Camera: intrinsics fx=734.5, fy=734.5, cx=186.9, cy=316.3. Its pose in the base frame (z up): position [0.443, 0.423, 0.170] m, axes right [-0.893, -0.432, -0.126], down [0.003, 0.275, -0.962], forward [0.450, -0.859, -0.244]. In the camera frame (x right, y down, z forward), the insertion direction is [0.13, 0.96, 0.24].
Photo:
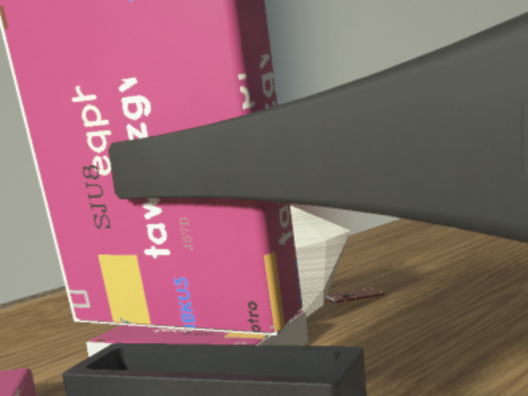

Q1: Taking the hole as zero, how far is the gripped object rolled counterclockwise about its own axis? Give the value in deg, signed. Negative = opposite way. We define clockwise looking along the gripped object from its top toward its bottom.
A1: -6

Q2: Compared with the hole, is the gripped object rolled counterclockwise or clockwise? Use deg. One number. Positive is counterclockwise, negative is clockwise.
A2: -6

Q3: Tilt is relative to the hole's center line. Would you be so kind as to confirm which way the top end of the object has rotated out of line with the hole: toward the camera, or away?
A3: Toward

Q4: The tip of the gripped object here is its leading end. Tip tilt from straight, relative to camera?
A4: 8° away from the camera.

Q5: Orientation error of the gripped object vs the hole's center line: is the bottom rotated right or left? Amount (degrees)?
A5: right, 3°

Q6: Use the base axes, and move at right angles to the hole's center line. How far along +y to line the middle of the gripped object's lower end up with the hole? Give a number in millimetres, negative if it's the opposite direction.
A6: 15.2

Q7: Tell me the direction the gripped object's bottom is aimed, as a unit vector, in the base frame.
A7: [0.01, -0.14, -0.99]

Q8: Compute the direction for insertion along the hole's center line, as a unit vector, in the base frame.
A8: [0.00, 0.00, -1.00]

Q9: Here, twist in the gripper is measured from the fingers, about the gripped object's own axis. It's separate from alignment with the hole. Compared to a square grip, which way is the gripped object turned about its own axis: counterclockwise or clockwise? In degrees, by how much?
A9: 0°

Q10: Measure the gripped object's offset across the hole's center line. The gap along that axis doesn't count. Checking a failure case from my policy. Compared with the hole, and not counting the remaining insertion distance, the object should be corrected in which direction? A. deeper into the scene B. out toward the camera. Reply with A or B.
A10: B

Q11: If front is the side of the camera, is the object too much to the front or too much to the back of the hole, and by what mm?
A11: Too much to the back, 20.0 mm.

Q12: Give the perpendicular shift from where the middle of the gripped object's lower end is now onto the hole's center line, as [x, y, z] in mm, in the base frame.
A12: [-14.3, 15.2, 0.0]
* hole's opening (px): (207, 360)
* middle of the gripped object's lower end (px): (183, 315)
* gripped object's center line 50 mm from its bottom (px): (155, 164)
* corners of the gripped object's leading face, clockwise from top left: (75, 321), (108, 299), (303, 308), (278, 335)
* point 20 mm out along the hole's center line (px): (199, 297)
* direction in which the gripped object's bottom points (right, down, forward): [0.17, 0.91, 0.37]
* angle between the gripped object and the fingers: 88°

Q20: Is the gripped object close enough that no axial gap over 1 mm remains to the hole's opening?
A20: no
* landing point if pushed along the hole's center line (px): (187, 344)
